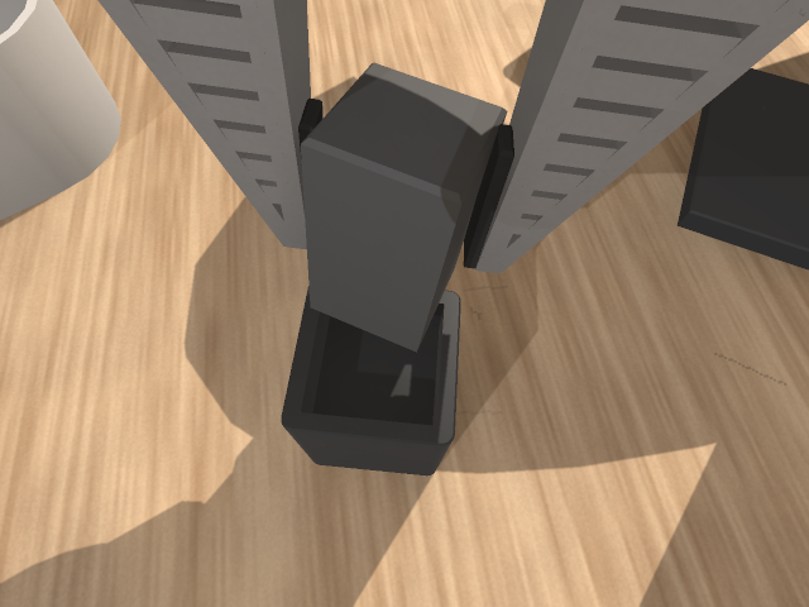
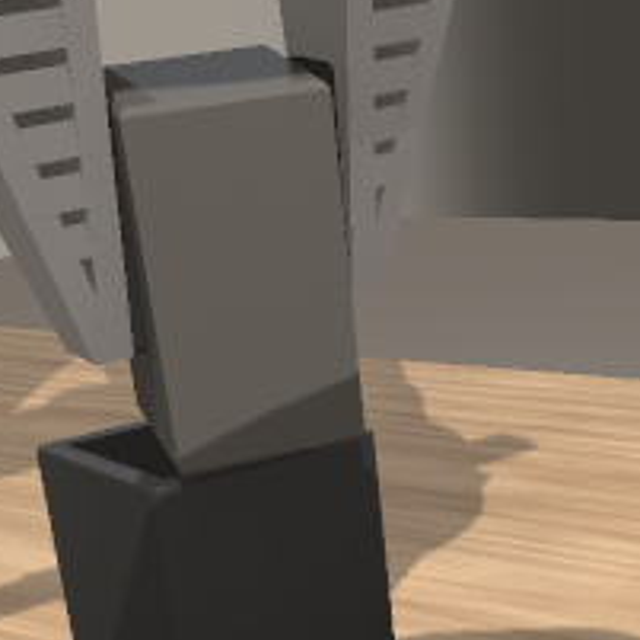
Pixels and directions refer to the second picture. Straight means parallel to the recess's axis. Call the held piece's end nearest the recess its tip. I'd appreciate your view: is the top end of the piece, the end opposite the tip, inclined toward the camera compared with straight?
Yes

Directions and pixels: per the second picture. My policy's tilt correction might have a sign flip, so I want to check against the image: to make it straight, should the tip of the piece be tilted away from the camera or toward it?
The tip should be tilted toward the camera.

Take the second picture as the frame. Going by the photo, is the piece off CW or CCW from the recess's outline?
It's off 17° CW.

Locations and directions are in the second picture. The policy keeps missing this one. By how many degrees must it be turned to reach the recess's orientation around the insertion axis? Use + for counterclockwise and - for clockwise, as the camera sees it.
17°

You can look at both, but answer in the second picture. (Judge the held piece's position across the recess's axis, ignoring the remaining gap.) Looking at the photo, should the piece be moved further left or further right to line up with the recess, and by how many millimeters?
Further left, 5 mm

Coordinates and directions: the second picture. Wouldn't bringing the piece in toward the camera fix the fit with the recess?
No

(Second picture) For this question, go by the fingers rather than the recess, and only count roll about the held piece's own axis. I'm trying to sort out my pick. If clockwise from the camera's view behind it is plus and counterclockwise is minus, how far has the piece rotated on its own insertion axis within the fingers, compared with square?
17°

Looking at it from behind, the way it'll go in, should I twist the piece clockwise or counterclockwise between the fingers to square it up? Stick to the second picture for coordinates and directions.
counterclockwise
